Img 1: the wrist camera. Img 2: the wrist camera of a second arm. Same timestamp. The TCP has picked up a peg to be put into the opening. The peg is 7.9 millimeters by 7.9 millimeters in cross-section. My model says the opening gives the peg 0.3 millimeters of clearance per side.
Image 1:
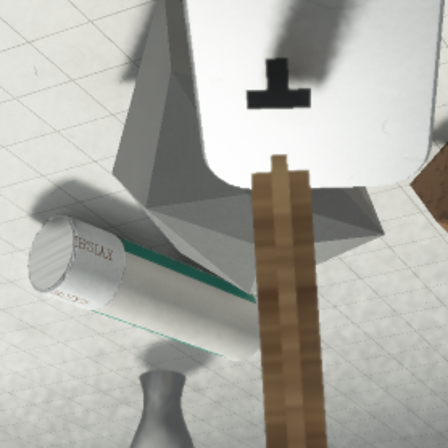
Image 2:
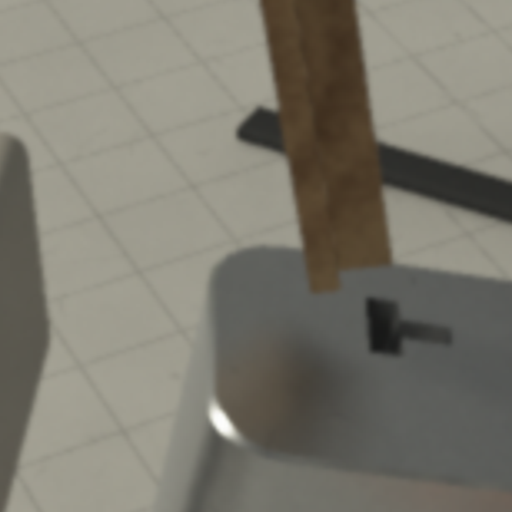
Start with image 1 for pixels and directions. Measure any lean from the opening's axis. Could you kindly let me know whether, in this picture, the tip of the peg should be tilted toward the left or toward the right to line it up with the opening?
The tip should be tilted toward the right.
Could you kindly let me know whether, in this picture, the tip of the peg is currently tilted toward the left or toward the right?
The tip is tilted toward the left.
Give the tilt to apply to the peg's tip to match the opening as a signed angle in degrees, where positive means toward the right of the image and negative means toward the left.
+3°
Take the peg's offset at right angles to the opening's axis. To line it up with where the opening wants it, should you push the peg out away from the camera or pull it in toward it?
Pull in
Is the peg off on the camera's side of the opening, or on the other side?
the other side
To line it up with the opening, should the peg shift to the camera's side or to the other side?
the camera's side
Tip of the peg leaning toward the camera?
Yes
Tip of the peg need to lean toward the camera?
No
